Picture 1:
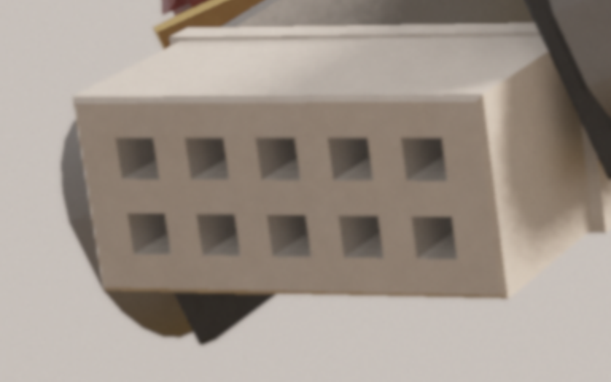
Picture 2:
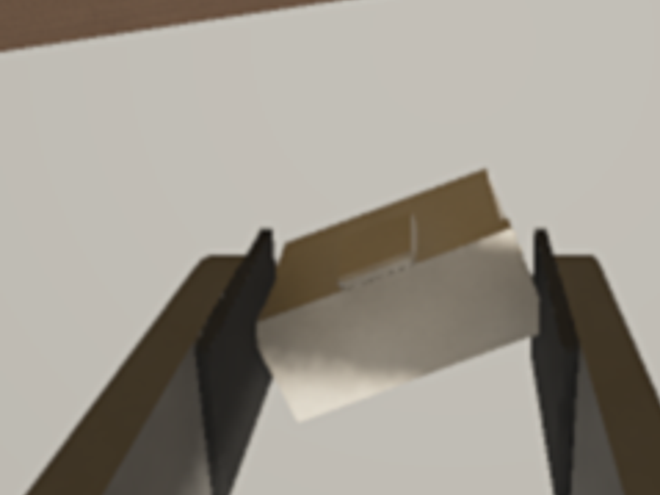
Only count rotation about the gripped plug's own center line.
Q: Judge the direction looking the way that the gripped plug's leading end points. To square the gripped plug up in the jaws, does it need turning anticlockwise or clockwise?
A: Clockwise
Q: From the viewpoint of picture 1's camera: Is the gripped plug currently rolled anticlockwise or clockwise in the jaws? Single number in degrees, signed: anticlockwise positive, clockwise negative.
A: -20
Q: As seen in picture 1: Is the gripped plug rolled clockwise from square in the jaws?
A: Yes
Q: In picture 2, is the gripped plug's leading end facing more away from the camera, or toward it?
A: Away
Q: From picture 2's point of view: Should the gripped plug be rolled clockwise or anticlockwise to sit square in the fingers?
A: Clockwise
